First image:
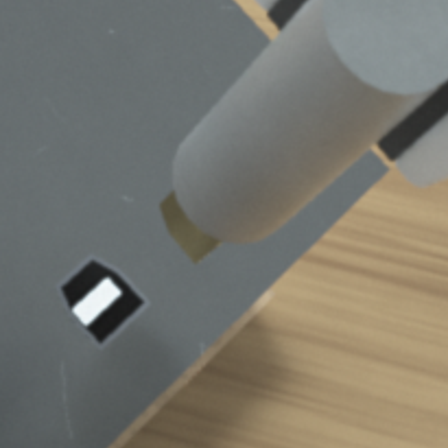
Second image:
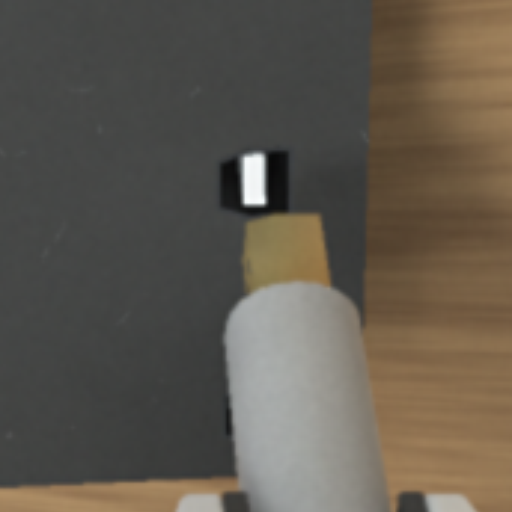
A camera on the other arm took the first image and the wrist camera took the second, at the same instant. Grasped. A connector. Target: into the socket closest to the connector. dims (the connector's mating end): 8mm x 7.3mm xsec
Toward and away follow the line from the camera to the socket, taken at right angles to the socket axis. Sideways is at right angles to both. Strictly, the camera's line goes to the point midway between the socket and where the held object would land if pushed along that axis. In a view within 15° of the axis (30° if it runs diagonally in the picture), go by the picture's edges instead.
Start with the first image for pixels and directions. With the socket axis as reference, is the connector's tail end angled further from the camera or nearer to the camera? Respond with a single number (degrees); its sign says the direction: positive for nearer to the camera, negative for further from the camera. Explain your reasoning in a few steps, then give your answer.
If it were straight, the connector would be seen about 38° from end-on
It's seen about 27° from end-on
Its tail end leans 38 - 27 = 11° nearer to the camera, so its tip points further from the camera
Answer: 11
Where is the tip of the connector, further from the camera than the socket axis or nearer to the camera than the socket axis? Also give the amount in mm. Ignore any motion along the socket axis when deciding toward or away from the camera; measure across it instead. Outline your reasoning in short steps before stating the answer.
The first image: tip at [198, 217], socket at [99, 298]
The second image: tip at [280, 240], socket at [254, 184]
Let g be the gap along the axis, d the offset away from the first image's camera, and s the offset downward in the first image
s ≈ 1.3 mm
In the first image it looks 13.5 mm out along the axis: 0.57 g + 0.82 d = 13.5
In the second image it looks 6.1 mm out along the axis: 0.54 g - 0.84 d + 0.08 s = 6.1
Solving: g = 17.6 mm, d = 4.2 mm
Answer: 4.2 mm further
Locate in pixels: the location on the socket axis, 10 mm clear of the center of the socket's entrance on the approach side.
[137, 261]
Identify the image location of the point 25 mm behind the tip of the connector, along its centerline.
[283, 133]
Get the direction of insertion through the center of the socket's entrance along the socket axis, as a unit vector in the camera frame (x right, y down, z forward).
[-0.41, 0.32, 0.86]
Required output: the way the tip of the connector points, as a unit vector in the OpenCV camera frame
[-0.27, 0.19, 0.94]
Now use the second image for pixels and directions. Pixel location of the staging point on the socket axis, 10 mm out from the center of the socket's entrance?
[262, 233]
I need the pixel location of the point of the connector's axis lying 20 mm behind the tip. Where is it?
[299, 392]
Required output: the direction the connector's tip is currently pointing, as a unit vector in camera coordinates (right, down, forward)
[-0.01, -0.68, 0.74]
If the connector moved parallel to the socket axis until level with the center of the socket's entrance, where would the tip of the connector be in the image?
[265, 150]
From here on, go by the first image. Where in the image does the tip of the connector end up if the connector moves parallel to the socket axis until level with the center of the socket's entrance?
[129, 285]
